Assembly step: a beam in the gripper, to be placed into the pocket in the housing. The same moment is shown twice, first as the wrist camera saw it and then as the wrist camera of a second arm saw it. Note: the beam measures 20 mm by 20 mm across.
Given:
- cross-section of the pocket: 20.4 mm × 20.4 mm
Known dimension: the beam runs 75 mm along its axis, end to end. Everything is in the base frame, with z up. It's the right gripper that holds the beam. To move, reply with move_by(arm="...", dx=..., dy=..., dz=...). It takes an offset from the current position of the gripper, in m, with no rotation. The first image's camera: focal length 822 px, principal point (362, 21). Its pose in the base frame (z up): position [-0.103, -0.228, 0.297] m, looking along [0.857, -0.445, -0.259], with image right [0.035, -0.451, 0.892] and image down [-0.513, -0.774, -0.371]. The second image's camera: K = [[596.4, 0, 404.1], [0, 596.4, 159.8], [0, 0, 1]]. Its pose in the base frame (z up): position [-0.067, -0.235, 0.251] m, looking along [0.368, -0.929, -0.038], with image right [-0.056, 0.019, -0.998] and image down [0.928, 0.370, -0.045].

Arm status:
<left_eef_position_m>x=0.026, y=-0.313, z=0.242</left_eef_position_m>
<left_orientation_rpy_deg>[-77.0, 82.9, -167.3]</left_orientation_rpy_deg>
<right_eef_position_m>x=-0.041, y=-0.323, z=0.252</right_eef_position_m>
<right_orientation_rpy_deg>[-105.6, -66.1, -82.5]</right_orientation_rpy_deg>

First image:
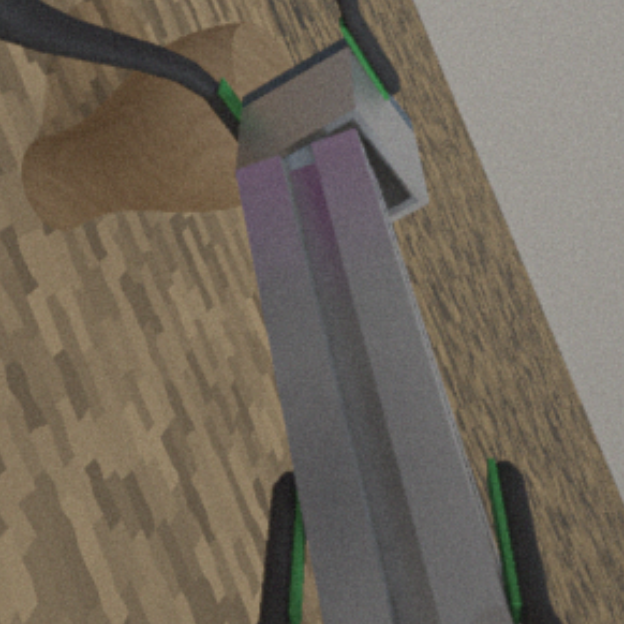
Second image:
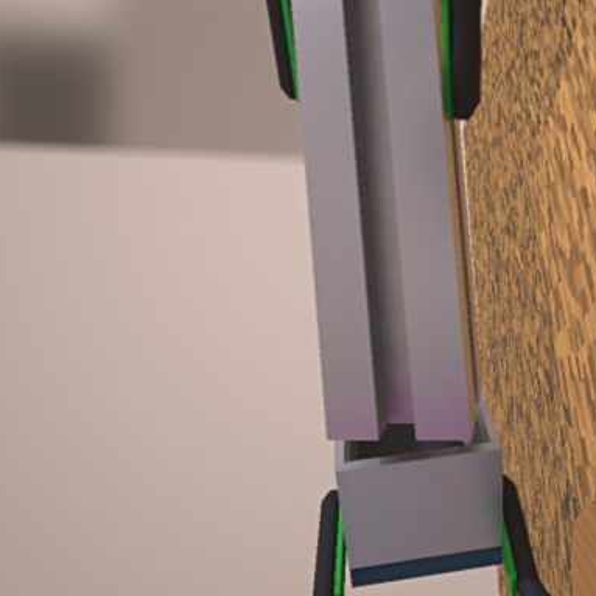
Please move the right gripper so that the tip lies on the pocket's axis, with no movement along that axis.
move_by(arm="right", dx=0.000, dy=-0.008, dz=0.000)

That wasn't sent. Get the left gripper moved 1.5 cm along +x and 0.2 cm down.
move_by(arm="left", dx=0.015, dy=0.000, dz=-0.002)
